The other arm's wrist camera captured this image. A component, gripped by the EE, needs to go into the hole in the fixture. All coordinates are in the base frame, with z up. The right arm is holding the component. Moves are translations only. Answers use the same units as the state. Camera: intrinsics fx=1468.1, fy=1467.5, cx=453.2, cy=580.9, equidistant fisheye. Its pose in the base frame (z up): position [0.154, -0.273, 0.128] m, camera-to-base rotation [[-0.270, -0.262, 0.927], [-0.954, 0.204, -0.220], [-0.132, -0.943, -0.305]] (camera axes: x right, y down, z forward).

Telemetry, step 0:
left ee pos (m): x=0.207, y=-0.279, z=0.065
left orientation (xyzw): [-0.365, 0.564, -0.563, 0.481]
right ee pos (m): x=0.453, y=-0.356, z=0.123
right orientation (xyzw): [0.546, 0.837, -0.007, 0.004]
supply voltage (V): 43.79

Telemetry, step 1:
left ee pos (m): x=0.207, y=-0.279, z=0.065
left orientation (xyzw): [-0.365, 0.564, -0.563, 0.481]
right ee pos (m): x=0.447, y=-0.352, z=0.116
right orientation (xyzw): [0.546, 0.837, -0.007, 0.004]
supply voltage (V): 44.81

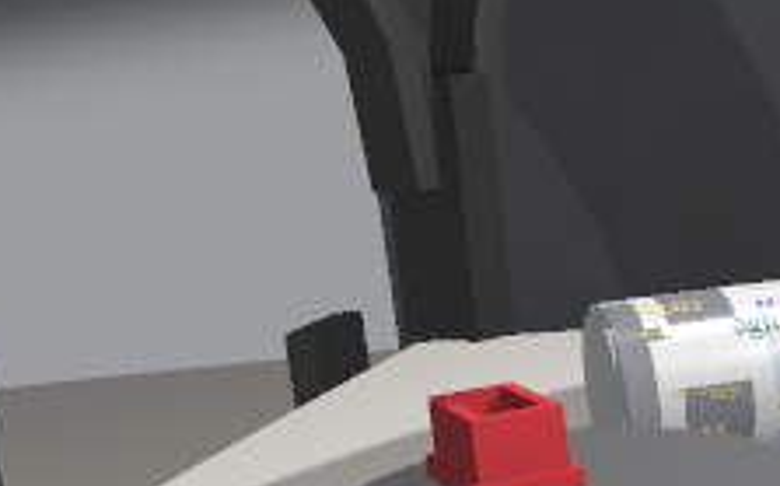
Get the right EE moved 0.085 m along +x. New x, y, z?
x=0.532, y=-0.352, z=0.116
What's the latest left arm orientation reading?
[-0.365, 0.564, -0.563, 0.481]
